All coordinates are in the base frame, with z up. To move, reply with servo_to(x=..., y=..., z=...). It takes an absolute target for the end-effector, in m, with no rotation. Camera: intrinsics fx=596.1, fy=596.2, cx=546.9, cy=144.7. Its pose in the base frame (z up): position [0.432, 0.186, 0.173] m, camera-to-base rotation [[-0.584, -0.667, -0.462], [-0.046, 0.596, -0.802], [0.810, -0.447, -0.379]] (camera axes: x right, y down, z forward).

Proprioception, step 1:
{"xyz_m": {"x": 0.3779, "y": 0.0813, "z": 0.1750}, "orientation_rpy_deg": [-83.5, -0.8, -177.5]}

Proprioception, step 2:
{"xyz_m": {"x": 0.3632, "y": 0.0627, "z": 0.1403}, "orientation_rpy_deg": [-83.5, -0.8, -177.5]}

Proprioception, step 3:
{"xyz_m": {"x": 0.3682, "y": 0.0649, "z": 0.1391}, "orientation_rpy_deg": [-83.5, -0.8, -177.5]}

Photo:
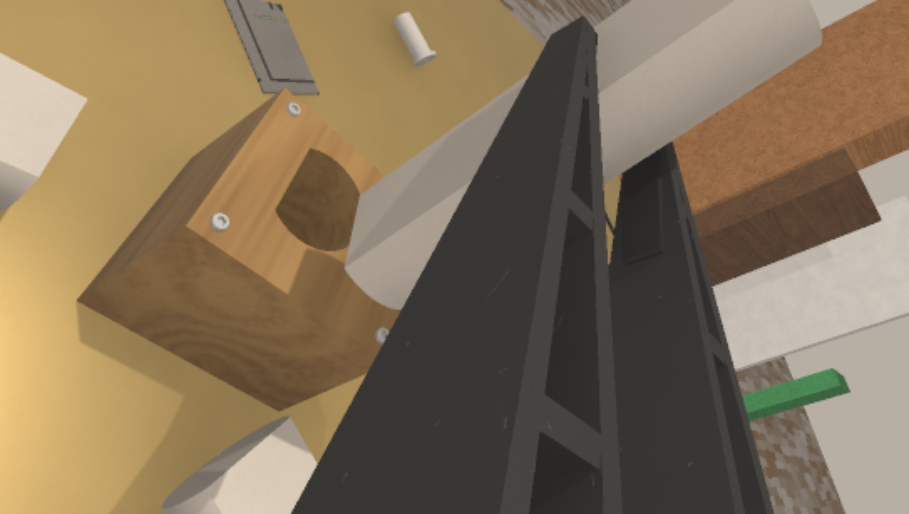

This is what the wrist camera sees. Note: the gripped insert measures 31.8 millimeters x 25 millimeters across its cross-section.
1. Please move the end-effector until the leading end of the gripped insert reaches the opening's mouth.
servo_to(x=0.3775, y=0.0389, z=0.1138)
